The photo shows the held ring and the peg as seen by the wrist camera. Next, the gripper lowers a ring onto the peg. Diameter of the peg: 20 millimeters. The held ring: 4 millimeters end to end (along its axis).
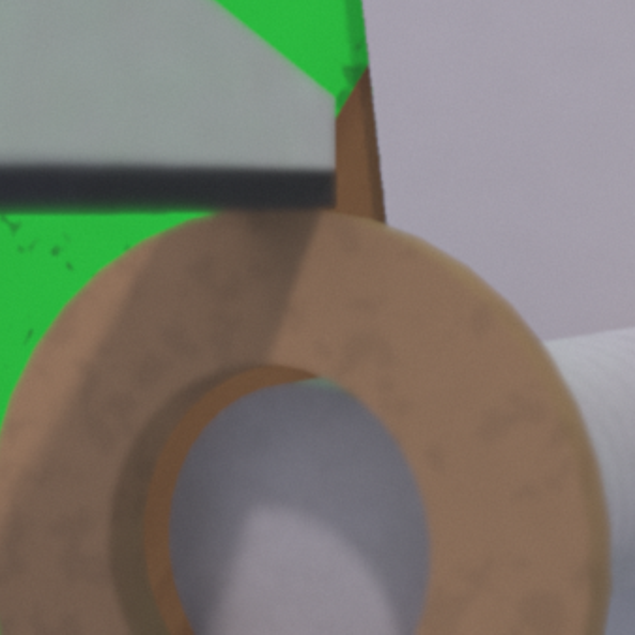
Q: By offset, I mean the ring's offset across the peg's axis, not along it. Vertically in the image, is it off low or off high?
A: High

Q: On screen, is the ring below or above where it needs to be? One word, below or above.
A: above

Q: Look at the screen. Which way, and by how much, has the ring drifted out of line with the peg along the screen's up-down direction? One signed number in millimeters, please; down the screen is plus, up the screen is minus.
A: -1 mm

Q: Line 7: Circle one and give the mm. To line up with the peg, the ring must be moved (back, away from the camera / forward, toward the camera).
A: Back, away from the camera, 1 mm

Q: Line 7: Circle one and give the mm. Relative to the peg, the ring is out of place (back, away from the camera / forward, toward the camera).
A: Forward, toward the camera, 1 mm

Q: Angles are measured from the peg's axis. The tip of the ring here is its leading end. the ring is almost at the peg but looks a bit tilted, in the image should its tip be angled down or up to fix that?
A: its tip should be angled up.

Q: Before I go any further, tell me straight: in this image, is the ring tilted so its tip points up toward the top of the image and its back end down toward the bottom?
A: No

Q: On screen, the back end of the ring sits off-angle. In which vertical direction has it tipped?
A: Up

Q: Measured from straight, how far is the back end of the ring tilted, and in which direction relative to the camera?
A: 6°, toward the camera

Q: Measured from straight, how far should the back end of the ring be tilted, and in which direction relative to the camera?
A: 6°, away from the camera

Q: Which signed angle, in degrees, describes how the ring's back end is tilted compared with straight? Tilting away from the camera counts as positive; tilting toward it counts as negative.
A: -6°
